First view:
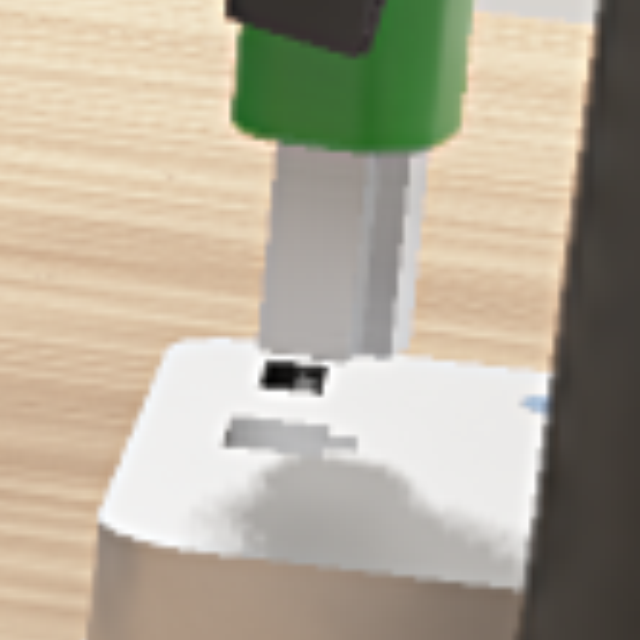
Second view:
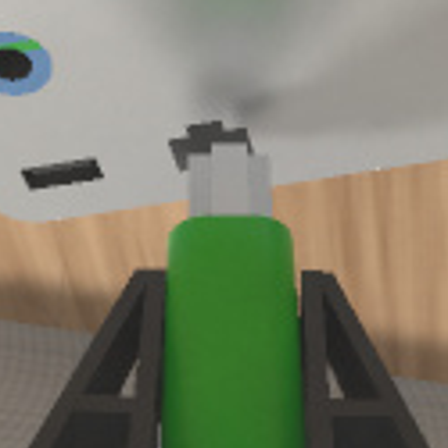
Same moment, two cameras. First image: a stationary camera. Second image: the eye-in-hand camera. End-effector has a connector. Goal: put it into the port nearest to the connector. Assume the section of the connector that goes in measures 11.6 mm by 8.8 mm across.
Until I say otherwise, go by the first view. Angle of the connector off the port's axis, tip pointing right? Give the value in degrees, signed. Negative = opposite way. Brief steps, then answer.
Tip at (324, 345)
10 mm back along its center line: (338, 204)
If it were straight, that would be at (340, 204)
The difference has a component of 2.3 px left
At about 14.3 px/mm, that's 2.3 / 14.3 = 0.2 mm
Its tail end leans asin(0.2 / 10) = 1° that way, so its tip points right
Final answer: +1

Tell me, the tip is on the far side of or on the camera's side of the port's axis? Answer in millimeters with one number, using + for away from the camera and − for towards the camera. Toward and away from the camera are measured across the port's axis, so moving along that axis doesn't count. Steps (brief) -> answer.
The first view: tip at (324, 345), port at (276, 436)
The second view: tip at (229, 168), port at (212, 149)
Let g be the gap along the axis, d the offset away from the first view's camera, and s the offset to the right in the first view
s ≈ 2.7 mm
In the first view it looks 6.7 mm out along the axis: 0.98 g + 0.19 d = 6.7
In the second view it looks 2.5 mm across the axis (right is positive): -0.96 d - 0.28 s = 2.5
Solving: g = 7.5 mm, d = -3.4 mm
Final answer: -3.4

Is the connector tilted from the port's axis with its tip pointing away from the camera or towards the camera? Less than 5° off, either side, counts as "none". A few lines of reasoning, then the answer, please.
If it were straight, the connector would be seen about 80° from end-on
It's seen about 79° from end-on
Its tail end leans 80 - 79 = 1° towards the camera, so its tip points away from the camera
Final answer: none

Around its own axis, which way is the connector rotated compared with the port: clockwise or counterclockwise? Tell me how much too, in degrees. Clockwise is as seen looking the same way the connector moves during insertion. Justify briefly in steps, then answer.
Across its tip, its midline runs from (265, 336) to (384, 354)
Matched to the port, that would run from (262, 339) to (387, 351)
So it's rolled about 14° clockwise
Final answer: 14° clockwise

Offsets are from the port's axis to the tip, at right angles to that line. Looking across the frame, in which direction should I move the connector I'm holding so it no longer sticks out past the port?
To the left.

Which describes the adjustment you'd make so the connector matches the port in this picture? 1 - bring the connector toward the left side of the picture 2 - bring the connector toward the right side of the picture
1
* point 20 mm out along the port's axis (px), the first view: (307, 157)
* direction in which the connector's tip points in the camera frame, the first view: [-0.07, 0.96, 0.26]
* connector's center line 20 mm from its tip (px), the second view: (230, 275)
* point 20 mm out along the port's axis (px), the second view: (210, 249)
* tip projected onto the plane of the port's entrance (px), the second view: (229, 133)
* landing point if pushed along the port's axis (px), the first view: (312, 449)
